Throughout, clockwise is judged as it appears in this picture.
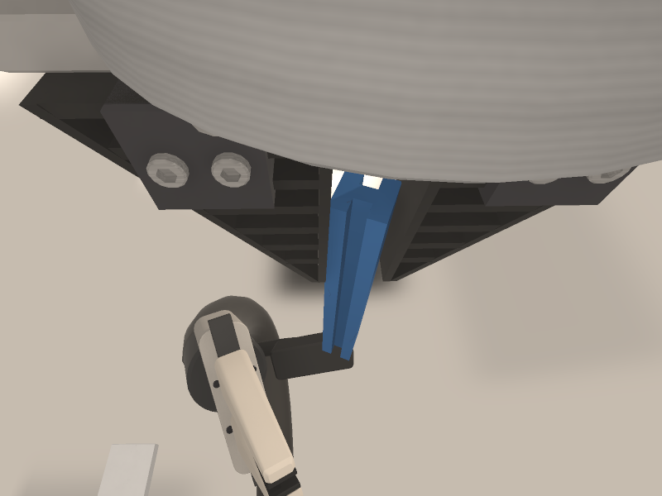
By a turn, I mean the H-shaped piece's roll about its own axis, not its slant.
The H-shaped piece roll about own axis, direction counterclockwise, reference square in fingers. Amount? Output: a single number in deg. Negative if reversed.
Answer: -22
